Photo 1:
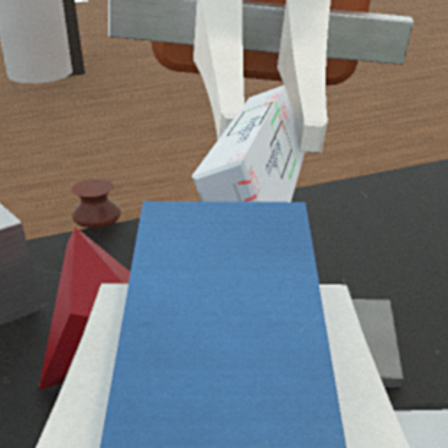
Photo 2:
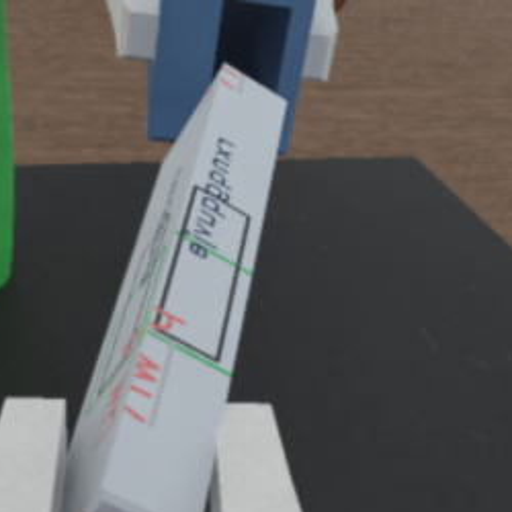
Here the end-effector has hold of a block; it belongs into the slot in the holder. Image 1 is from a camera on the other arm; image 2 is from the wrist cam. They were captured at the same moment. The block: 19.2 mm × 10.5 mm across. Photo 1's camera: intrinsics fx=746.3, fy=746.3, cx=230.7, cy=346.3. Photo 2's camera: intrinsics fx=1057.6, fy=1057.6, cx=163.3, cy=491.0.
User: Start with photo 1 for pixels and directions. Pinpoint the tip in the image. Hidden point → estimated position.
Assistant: (234, 215)

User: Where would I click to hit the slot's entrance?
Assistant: (206, 272)

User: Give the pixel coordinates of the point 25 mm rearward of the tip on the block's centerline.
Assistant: (251, 179)

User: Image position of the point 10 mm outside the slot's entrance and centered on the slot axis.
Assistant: (207, 241)

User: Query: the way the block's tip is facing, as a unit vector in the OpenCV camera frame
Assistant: [-0.16, 0.47, -0.87]

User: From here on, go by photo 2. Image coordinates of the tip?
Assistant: (223, 130)

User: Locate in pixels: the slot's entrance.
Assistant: (247, 66)

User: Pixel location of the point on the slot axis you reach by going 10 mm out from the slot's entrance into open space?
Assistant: (251, 87)

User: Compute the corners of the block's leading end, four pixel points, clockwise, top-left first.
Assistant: (227, 67), (280, 100), (219, 188), (169, 159)

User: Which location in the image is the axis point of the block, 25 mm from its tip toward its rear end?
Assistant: (196, 228)

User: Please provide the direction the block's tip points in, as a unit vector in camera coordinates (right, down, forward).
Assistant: [0.18, -0.74, 0.64]

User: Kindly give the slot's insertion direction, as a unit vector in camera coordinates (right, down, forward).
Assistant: [-0.01, -0.64, 0.77]

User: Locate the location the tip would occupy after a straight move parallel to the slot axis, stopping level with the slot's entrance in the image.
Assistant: (216, 78)

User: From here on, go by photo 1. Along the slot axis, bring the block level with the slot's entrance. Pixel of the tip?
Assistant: (235, 285)

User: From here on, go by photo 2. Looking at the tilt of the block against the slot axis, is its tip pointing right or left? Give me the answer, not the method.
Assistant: right

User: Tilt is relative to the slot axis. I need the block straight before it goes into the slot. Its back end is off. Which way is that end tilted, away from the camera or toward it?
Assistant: Away from the camera.

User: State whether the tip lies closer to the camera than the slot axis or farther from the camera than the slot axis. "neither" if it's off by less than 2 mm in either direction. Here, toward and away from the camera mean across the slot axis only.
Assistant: neither

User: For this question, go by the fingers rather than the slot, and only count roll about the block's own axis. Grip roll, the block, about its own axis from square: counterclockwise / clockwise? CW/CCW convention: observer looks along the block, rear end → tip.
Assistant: clockwise

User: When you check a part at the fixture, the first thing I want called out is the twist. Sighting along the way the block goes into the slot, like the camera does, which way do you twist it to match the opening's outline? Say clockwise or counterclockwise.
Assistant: counterclockwise

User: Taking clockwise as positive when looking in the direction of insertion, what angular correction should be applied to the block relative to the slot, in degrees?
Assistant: -21.9°

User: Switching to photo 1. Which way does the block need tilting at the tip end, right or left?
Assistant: Right

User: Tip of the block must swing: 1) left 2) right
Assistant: 2

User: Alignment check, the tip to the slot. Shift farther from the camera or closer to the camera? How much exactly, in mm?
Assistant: 2.5 mm closer

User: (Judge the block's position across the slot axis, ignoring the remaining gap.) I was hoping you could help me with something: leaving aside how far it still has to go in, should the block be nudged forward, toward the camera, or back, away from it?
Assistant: forward

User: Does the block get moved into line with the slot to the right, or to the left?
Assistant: left

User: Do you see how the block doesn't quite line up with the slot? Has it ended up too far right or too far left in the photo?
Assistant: It's ended up too far right.
